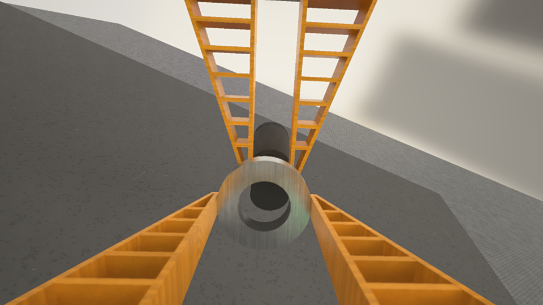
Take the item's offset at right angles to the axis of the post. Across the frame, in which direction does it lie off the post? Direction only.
left
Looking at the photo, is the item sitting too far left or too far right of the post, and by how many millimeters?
Too far left, 2.9 mm
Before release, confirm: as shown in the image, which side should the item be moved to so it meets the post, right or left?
Right
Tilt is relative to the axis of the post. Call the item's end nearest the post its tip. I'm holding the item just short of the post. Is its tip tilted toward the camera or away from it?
Away from the camera.
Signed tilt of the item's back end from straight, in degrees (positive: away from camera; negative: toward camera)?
-16°
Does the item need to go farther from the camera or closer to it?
Farther from the camera, by 2.5 mm.
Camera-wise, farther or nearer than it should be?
Nearer
